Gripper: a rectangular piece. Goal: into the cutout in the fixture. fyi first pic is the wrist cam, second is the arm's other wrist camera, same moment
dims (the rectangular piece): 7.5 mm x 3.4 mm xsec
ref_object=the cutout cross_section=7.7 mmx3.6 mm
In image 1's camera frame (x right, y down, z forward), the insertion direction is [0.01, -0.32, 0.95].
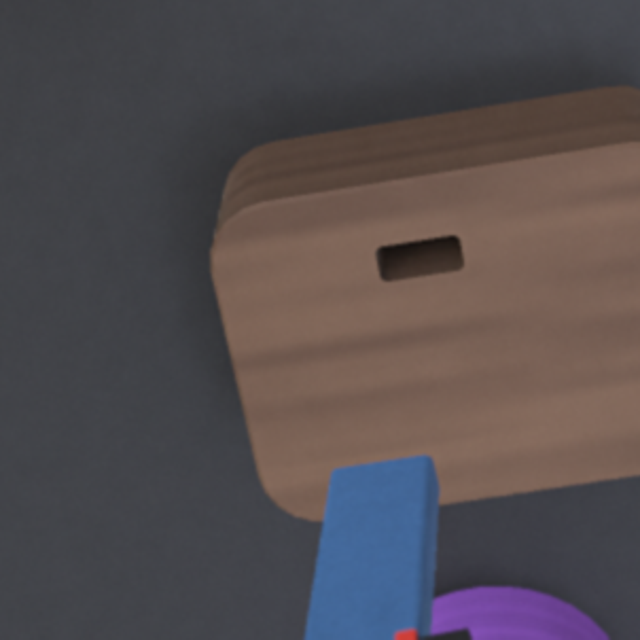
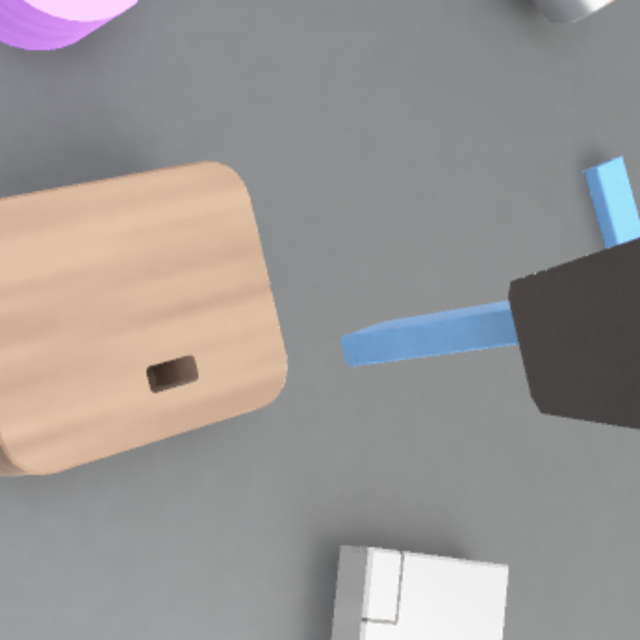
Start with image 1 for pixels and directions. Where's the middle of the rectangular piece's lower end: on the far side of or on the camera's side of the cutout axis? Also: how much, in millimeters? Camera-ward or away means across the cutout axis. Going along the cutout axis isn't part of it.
0.4 mm to the far side
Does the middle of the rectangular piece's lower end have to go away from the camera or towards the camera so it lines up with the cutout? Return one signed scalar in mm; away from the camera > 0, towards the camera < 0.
-0.4
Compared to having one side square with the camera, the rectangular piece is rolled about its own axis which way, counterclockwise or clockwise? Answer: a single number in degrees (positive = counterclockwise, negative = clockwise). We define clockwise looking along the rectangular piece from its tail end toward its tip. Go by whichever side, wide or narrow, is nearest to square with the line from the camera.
18
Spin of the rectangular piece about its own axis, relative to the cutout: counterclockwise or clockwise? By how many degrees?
2° counterclockwise
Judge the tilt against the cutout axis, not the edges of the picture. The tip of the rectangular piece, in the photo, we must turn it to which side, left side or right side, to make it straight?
left
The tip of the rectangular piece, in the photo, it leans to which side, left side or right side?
right
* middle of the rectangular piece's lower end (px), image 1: (385, 481)
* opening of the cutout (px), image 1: (419, 258)
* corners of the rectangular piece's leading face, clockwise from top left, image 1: (328, 469), (431, 453), (441, 493), (339, 509)
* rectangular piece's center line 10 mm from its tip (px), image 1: (375, 567)
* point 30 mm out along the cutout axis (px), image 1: (425, 438)
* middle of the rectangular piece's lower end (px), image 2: (367, 343)
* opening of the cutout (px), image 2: (172, 373)
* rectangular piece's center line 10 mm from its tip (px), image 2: (436, 333)
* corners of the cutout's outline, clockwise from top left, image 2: (144, 367), (193, 353), (200, 380), (151, 394)
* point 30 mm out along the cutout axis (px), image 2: (316, 353)
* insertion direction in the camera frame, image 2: [-0.53, 0.01, 0.85]
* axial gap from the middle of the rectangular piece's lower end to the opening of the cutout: 35.1 mm
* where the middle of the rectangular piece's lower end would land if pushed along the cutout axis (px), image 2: (191, 369)
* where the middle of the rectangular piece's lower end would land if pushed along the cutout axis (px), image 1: (386, 262)
